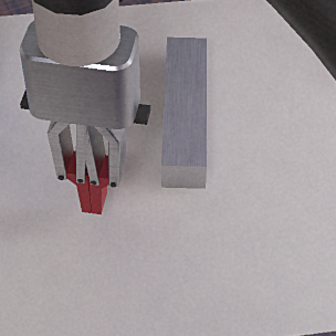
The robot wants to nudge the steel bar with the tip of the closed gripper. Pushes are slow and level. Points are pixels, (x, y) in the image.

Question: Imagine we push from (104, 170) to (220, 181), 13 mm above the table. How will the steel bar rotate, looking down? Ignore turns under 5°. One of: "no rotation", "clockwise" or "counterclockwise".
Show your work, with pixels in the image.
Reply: In the image, it goes mostly right.
The center of mass is at (185, 109).
The push's line passes below the center of mass.
Pushing right, below the center of mass, turns it counterclockwise.
Answer: counterclockwise
